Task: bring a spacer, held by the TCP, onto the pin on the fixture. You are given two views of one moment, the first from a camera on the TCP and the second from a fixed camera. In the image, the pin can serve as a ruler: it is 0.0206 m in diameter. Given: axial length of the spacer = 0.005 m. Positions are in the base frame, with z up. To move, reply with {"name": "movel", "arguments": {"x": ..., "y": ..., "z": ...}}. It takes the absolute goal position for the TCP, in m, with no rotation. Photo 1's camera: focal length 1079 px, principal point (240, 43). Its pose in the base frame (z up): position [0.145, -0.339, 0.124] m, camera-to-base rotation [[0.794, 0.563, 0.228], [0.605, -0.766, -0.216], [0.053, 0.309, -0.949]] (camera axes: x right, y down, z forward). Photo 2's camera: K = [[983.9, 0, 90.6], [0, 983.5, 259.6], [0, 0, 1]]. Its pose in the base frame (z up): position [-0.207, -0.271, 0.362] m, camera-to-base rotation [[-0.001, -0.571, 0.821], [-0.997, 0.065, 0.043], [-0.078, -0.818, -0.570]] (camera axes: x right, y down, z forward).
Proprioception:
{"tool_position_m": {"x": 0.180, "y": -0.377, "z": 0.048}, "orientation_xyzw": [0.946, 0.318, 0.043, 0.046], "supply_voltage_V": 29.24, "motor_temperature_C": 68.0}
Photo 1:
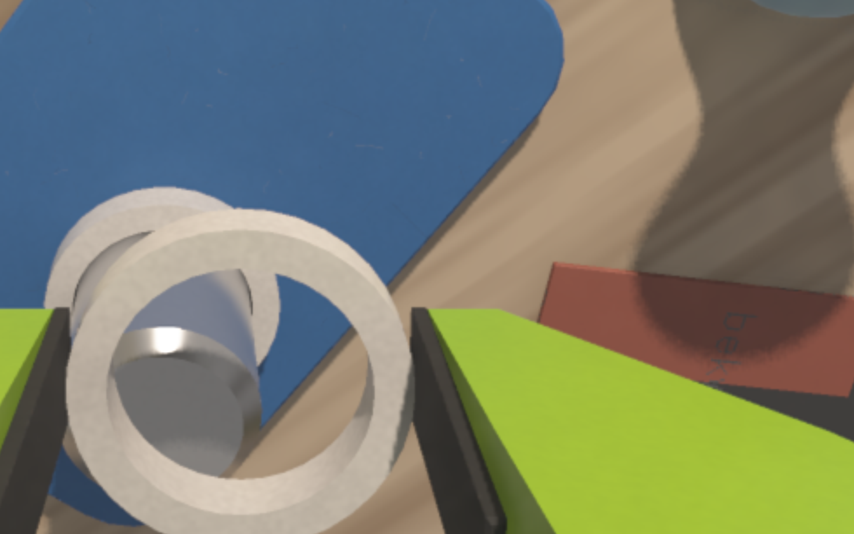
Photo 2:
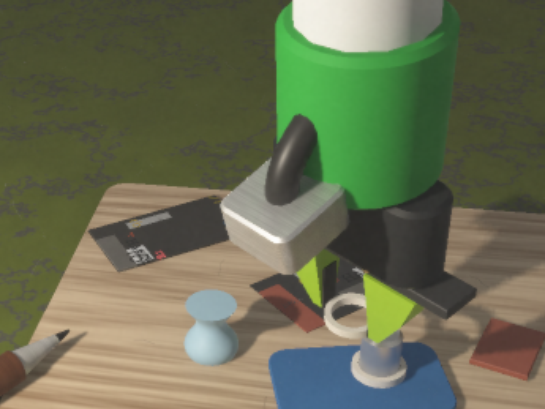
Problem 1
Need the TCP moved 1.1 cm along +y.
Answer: {"name": "movel", "arguments": {"x": 0.180, "y": -0.366, "z": 0.048}}
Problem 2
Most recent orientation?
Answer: [0.946, 0.318, 0.043, 0.046]
